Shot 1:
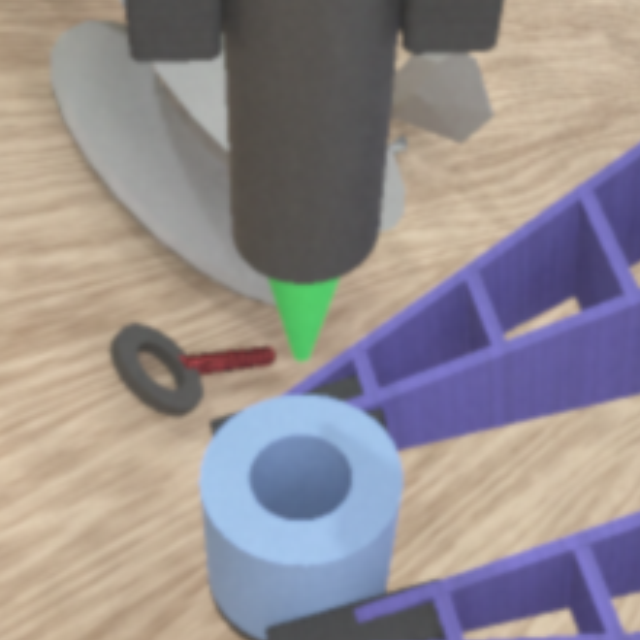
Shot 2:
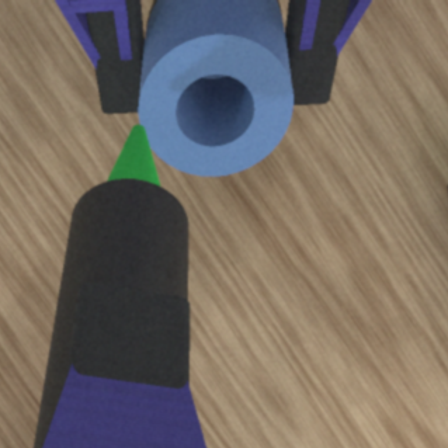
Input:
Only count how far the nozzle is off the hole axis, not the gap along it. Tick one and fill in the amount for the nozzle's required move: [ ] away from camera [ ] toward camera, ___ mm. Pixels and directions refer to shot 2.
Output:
Away from camera, 2.3 mm

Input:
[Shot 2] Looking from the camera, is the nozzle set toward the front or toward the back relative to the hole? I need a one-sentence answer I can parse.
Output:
It is set toward the front.

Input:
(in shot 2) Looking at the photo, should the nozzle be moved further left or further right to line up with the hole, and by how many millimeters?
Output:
Further right, 12.5 mm
